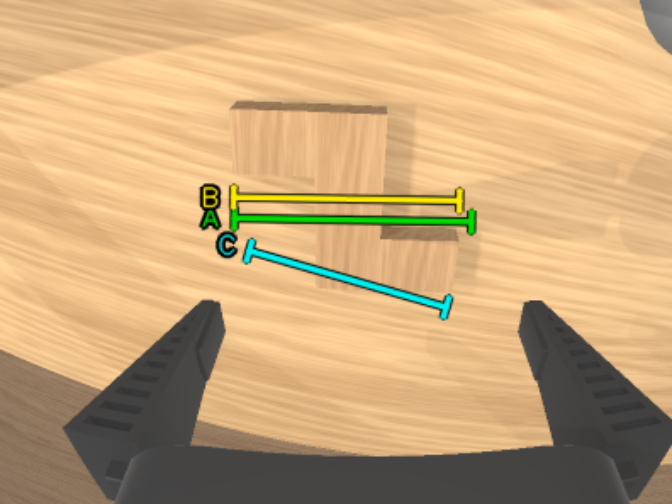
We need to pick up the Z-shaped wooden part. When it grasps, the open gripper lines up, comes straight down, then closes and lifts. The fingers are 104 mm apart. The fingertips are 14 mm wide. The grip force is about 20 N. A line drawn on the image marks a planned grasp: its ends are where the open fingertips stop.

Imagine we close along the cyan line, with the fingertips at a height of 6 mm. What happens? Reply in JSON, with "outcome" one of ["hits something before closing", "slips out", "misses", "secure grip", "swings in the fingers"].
{"outcome": "slips out"}
